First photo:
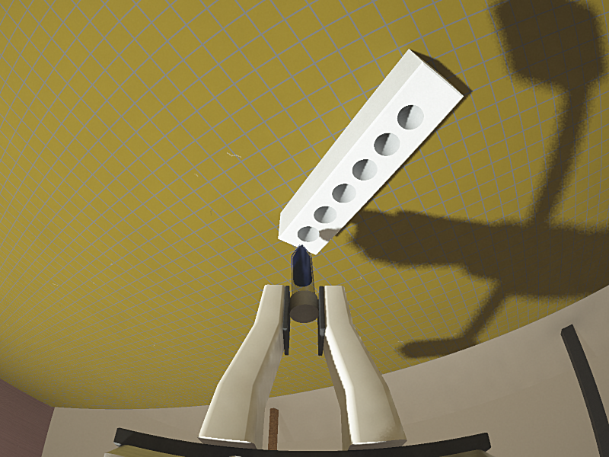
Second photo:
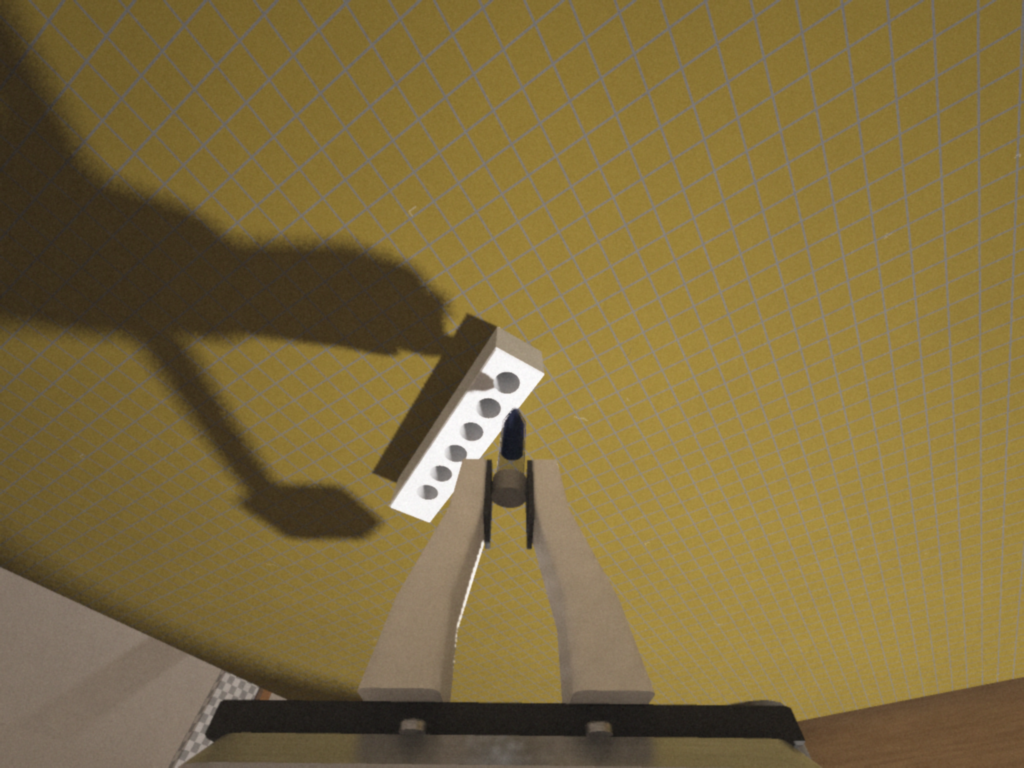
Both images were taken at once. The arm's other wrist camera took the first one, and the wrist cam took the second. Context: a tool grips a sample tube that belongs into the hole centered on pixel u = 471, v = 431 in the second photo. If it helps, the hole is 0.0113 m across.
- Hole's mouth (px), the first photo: [344, 193]
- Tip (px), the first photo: [300, 245]
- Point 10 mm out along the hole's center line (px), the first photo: [346, 207]
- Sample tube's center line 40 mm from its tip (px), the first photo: [304, 311]
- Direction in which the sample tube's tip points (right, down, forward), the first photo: [-0.05, -0.57, 0.82]
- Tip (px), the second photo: [515, 408]
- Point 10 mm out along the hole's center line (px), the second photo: [469, 446]
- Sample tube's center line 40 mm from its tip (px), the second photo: [508, 494]
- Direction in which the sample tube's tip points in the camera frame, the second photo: [0.06, -0.64, 0.77]
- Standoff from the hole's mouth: 12.3 mm
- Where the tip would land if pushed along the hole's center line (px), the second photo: [515, 391]
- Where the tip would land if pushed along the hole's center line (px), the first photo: [301, 227]
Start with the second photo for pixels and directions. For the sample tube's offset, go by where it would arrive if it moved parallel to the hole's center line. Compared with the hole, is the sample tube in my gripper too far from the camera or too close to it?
It's too close to the camera.
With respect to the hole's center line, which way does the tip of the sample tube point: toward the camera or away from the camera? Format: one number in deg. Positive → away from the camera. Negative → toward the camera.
-8
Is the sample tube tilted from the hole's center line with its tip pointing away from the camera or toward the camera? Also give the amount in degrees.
Toward, 8°
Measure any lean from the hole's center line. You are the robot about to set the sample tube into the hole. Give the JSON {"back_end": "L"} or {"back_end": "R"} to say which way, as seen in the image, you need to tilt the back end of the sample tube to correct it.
{"back_end": "R"}
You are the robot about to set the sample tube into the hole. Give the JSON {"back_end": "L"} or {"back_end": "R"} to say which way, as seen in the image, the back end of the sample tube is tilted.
{"back_end": "L"}
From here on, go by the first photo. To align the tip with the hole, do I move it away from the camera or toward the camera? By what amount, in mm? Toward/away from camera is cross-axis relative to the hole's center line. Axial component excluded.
Toward, 20.4 mm
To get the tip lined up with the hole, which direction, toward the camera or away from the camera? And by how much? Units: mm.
Toward, 20.4 mm
